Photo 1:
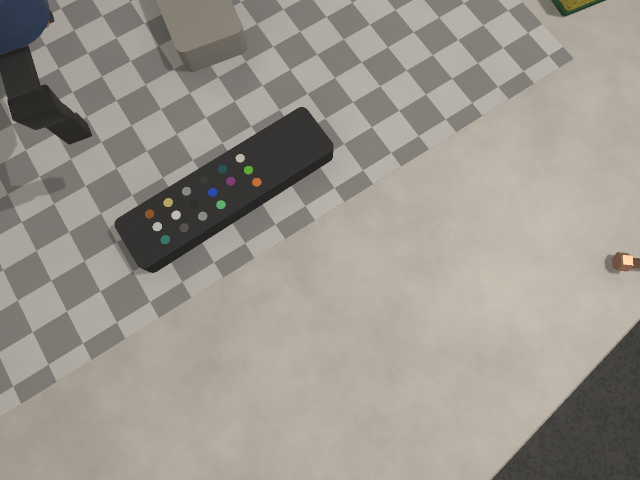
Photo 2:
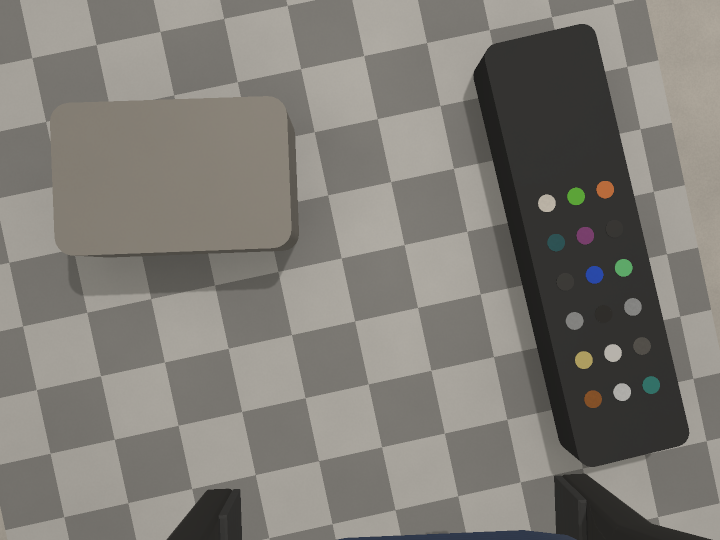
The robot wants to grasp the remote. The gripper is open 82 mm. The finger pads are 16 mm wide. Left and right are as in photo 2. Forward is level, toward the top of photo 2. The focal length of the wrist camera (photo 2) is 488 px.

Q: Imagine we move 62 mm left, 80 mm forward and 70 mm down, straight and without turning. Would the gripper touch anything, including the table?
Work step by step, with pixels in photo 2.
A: Path of the gripper's tip: [398, 511] to [229, 228]
Height above the table: 83 mm to 14 mm
After 102 mm, a finger hits the bar of soap at [138, 246].
Answer: Yes

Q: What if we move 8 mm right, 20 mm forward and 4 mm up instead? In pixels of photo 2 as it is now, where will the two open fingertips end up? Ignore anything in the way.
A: [268, 448] and [590, 435]

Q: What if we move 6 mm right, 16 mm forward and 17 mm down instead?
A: [275, 432] and [550, 421]

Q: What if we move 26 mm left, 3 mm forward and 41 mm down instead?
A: [193, 449] and [431, 439]

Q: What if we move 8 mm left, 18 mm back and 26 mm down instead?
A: [236, 534] and [496, 523]

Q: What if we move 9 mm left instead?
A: [208, 518] and [521, 505]
